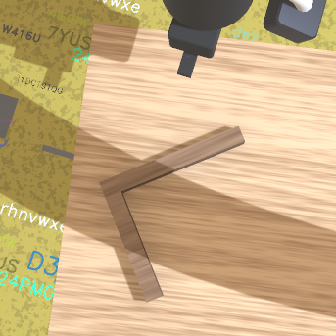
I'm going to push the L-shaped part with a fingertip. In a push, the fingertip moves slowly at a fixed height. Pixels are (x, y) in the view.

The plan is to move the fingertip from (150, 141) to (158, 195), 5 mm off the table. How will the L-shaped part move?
It slides along with almost no turn.
